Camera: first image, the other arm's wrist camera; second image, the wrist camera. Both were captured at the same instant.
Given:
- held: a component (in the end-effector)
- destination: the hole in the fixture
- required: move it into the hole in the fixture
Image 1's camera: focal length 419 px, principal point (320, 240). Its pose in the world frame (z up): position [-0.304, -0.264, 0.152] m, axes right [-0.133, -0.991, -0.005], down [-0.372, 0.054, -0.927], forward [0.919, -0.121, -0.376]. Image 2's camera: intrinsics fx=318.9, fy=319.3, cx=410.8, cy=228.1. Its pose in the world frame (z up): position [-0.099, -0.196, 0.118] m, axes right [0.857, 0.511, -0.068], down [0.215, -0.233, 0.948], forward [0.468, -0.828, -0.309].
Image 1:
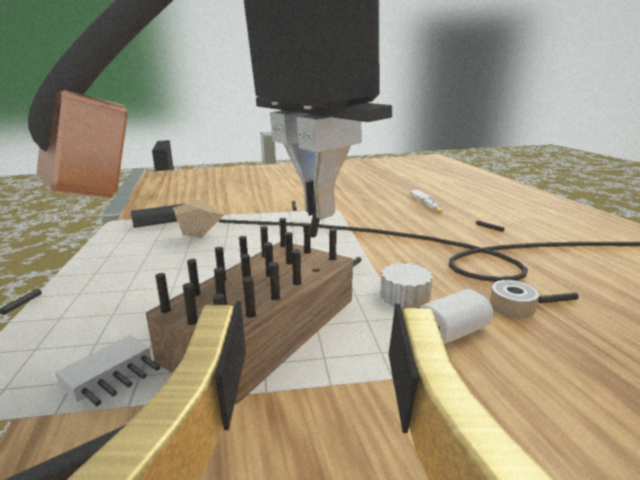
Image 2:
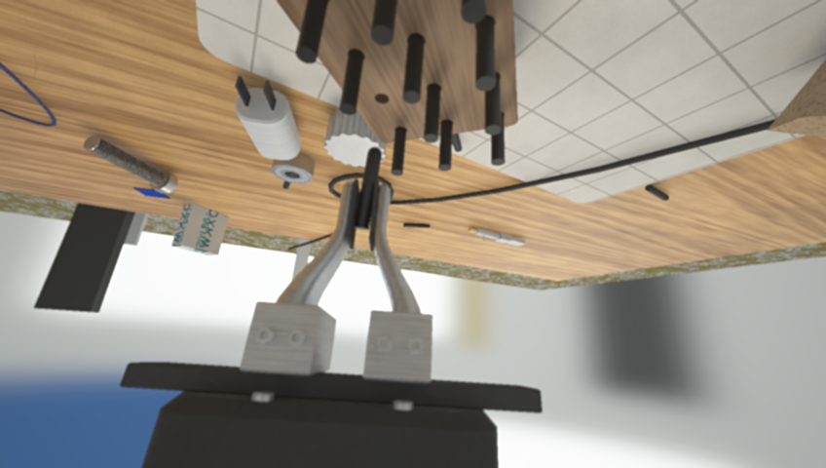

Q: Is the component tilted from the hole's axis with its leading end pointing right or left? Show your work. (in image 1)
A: Leading end at (312, 237)
10 mm back along its center line: (315, 222)
If it were straight, that would be at (312, 222)
The difference has a component of 2.9 px right
At about 1.62 px/mm, that's 2.9 / 1.62 = 1.8 mm
Its back end leans asin(1.8 / 10) = 10° that way, so its leading end points left
So: left
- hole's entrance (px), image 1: (315, 270)
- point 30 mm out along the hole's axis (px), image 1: (315, 226)
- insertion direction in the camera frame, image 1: [0.00, 0.93, 0.38]
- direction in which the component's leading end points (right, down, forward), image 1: [-0.17, 0.92, 0.34]
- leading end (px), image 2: (376, 147)
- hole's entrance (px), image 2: (381, 98)
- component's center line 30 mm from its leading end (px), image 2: (361, 228)
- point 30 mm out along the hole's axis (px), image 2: (373, 166)
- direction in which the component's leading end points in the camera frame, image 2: [0.15, -0.98, 0.15]
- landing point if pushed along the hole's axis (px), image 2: (382, 94)
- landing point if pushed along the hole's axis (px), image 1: (313, 271)
